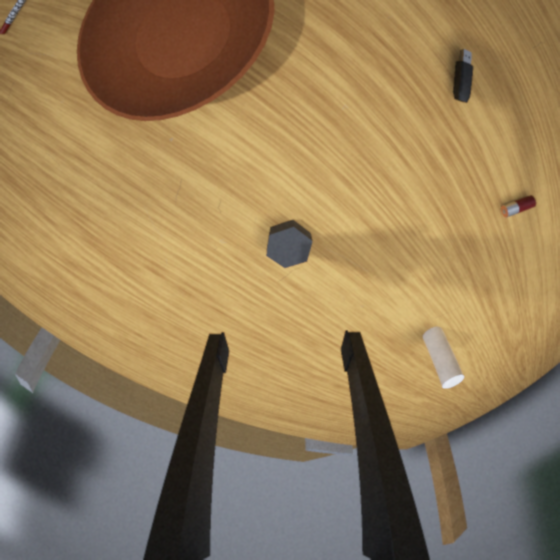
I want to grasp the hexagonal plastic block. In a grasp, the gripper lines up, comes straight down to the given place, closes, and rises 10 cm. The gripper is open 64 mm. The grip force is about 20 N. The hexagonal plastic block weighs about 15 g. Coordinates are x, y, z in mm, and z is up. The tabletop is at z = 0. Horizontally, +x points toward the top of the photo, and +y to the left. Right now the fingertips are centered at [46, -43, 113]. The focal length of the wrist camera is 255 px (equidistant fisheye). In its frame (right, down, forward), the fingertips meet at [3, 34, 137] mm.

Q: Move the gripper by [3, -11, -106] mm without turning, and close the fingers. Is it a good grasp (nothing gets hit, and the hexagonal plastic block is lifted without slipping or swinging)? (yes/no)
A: yes

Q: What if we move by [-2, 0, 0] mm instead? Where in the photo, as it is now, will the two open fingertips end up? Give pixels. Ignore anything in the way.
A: [227, 343] and [341, 342]

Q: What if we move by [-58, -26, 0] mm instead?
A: [275, 389] and [361, 385]

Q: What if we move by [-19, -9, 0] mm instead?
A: [246, 360] and [350, 358]

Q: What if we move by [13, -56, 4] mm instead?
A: [332, 331] and [438, 324]

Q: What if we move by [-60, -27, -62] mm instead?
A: [278, 327] and [349, 325]

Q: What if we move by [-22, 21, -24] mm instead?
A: [207, 332] and [299, 333]

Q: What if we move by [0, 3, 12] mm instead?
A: [217, 358] and [339, 357]

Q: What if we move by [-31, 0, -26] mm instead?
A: [238, 338] and [329, 337]
